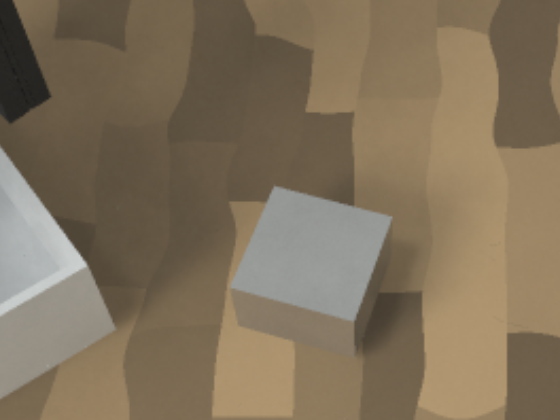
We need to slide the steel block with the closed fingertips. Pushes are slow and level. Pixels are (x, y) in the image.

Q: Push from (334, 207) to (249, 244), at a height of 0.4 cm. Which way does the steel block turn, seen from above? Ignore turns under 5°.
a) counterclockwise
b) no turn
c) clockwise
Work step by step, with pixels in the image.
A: In the image, it goes mostly left.
The center of mass is at (314, 272). Projected to the push's height, it's at (315, 286).
The push's line passes above the center of mass.
Pushing left, above the center of mass, turns it counterclockwise.
Answer: a
